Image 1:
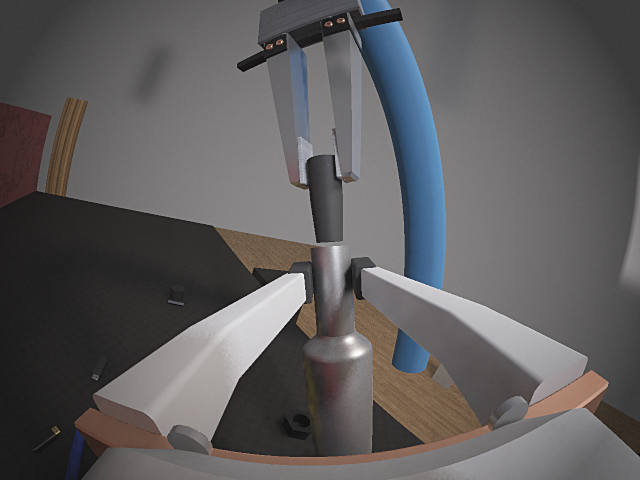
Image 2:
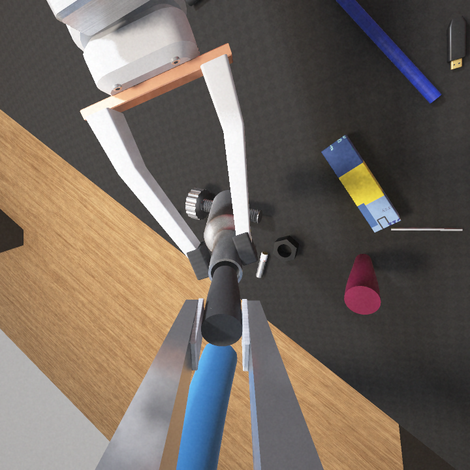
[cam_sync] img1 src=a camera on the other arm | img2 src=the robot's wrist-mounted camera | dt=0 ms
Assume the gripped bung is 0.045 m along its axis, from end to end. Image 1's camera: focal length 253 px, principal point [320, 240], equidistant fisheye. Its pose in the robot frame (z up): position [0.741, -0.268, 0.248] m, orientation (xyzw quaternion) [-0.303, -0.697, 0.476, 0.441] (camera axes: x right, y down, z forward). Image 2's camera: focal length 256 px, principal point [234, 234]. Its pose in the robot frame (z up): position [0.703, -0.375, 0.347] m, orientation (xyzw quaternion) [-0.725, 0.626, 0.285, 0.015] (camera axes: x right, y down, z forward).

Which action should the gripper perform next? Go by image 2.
It's lined up and straight, so slide it straight in.
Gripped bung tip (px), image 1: [329, 241]
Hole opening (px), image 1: [330, 246]
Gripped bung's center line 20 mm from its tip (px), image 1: [326, 204]
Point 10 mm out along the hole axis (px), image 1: [328, 227]
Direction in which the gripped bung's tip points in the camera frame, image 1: [0.07, 1.00, -0.03]
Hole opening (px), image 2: [225, 273]
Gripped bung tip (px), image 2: [225, 275]
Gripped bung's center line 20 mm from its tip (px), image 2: [223, 296]
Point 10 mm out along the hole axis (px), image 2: [224, 282]
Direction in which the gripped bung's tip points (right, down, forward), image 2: [0.00, -0.40, 0.92]
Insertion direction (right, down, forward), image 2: [0.00, -0.40, 0.92]
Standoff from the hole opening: 2 mm
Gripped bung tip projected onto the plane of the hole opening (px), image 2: [225, 273]
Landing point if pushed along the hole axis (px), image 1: [330, 246]
